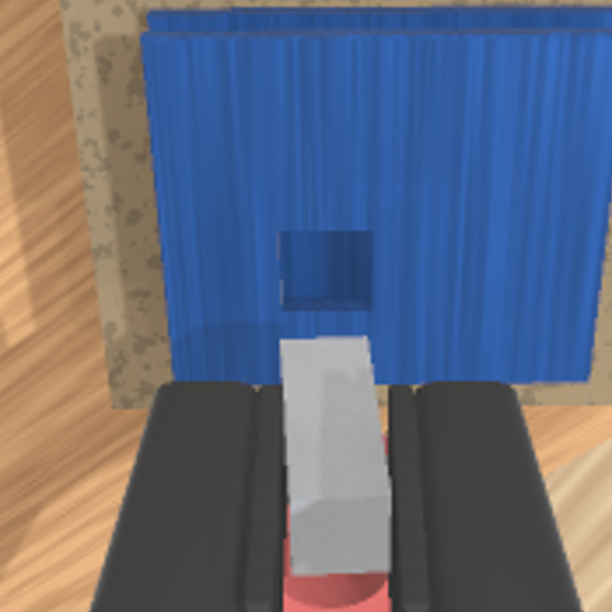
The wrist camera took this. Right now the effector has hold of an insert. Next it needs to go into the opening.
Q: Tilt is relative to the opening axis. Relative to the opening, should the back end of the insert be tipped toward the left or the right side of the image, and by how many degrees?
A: Toward the left side, 4 degrees
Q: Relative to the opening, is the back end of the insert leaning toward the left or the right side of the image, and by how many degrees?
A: Toward the right side, 4 degrees
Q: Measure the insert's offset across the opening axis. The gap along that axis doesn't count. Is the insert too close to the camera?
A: No.
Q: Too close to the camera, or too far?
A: Too far.
